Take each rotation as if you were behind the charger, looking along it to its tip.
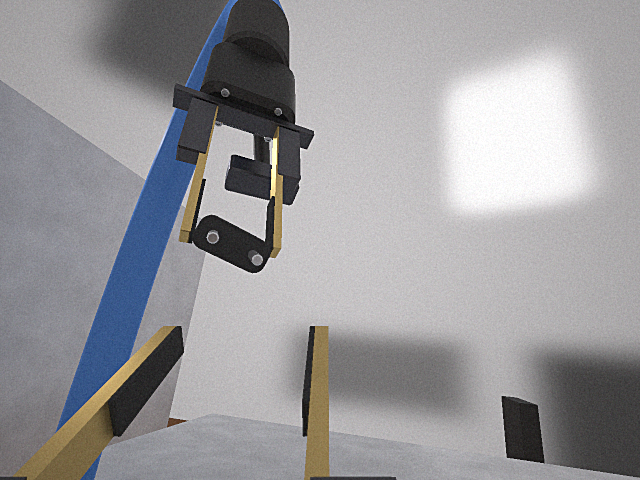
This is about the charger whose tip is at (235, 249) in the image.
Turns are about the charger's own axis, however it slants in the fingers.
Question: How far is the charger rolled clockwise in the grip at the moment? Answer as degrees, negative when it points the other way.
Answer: -17
